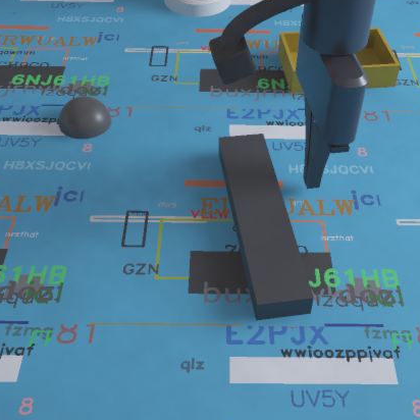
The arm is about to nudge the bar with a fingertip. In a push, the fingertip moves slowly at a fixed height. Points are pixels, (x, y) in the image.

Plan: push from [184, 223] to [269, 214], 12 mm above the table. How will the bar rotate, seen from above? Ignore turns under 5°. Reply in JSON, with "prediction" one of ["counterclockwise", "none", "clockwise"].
{"prediction": "none"}
